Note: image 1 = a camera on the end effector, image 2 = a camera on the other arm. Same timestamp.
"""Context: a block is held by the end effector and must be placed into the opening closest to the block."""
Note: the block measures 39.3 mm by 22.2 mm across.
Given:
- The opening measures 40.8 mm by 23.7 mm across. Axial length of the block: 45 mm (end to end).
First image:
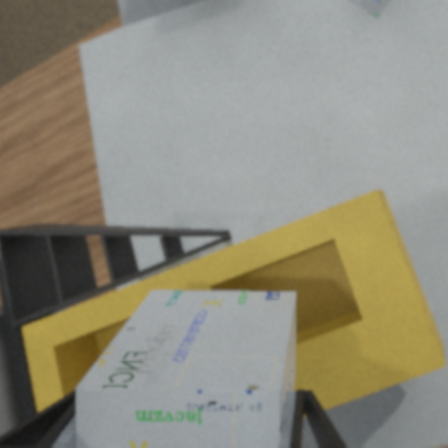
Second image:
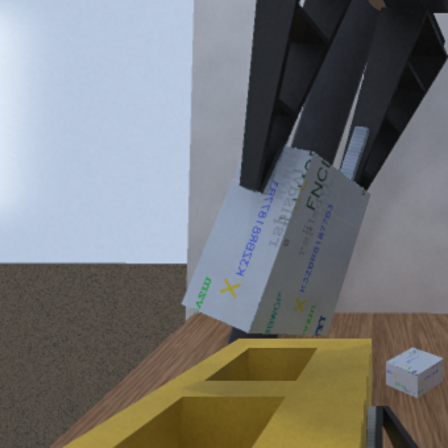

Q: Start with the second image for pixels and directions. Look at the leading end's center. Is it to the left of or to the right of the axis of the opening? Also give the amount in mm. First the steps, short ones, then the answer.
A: Leading end at (260, 321), opening at (268, 362)
Gap along the axis ≈ 13.4 mm
Pushed straight in, it lands at (257, 374)
Its miss has a component of 10.6 px to the left
Scale that way ≈ 3.63 px/mm
Offset = 10.6 / 3.63 = 2.9 mm
=> Left, 2.9 mm
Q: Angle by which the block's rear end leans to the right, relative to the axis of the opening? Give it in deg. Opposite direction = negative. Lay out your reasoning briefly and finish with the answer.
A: Leading end at (260, 321)
30 mm back along its center line: (298, 217)
If it were straight, that would be at (267, 211)
The difference has a component of 30.6 px to the right
At about 3.46 px/mm, that's 30.6 / 3.46 = 8.8 mm
Its rear end leans asin(8.8 / 30) = 17° that way, so its leading end points to the left
=> 17
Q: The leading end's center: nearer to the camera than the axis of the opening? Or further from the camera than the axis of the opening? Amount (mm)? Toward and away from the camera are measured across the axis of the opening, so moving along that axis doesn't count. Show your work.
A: The second image: leading end at (260, 321), opening at (268, 362)
The first image: leading end at (223, 331), opening at (284, 302)
Let g be the gap along the axis, d the offset away from the second image's camera, and s the offset to the right in the second image
s ≈ -2.9 mm
In the second image it looks 10.2 mm out along the axis: 0.98 g + 0.21 d = 10.2
In the first image it looks 17.5 mm out along the axis: 0.3 g - 0.96 d + 0.01 s = 17.5
Solving: g = 13.4 mm, d = -14.1 mm
=> Nearer, 14.1 mm
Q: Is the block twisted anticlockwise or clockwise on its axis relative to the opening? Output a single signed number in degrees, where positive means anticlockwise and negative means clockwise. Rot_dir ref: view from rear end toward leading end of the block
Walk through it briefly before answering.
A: Across its leading end, its midline runs from (231, 309) to (293, 334)
Matched to the opening, that would run from (223, 309) to (298, 334)
So it's rolled about 22° clockwise
=> -22
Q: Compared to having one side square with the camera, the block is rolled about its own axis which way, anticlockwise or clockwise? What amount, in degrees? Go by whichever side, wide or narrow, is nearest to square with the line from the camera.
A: Clockwise, 34°
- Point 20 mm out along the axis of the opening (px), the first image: (264, 316)
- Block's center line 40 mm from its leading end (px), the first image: (184, 428)
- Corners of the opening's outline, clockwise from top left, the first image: (209, 286), (334, 238), (363, 319), (232, 368)
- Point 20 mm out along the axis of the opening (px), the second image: (272, 291)
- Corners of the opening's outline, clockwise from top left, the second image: (203, 381), (248, 348), (317, 348), (295, 381)
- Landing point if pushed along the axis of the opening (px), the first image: (239, 320)
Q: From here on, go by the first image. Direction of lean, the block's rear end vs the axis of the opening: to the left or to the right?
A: Right
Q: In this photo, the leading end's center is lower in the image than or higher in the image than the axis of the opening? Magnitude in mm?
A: Lower, 5.5 mm
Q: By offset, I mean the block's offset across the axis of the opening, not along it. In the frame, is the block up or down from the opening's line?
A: It's down from the line in the frame.
